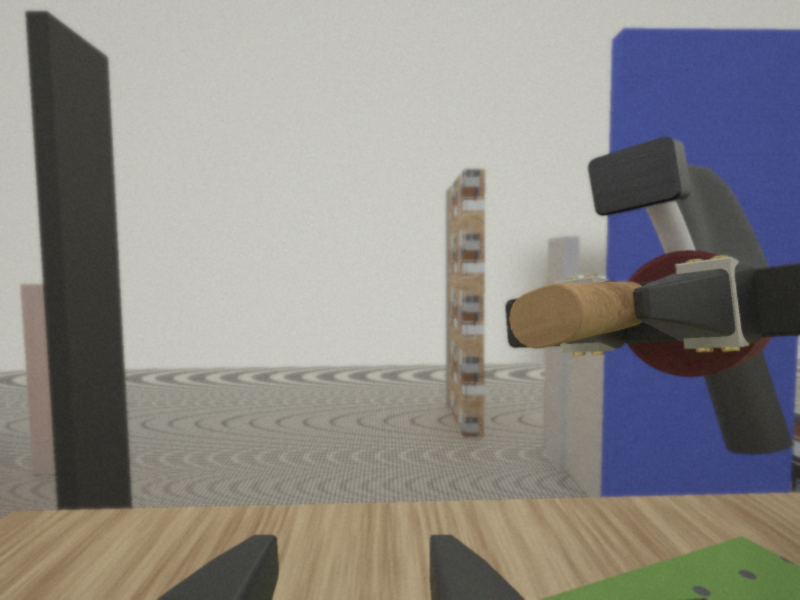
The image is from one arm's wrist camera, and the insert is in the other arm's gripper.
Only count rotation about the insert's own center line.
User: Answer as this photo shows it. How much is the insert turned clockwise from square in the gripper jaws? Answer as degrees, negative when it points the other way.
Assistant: -13
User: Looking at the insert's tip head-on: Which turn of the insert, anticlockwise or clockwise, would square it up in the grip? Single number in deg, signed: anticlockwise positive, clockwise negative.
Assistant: -13
